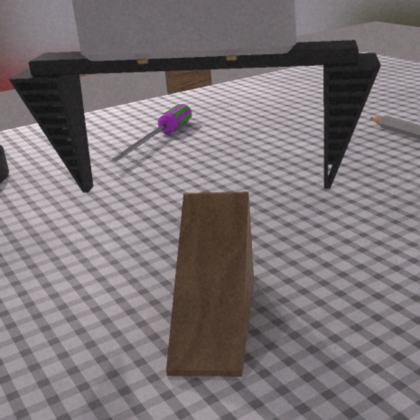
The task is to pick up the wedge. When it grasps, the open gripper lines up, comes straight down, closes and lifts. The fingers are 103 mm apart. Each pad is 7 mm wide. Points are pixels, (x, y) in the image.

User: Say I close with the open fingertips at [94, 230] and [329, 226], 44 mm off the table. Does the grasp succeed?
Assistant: No.
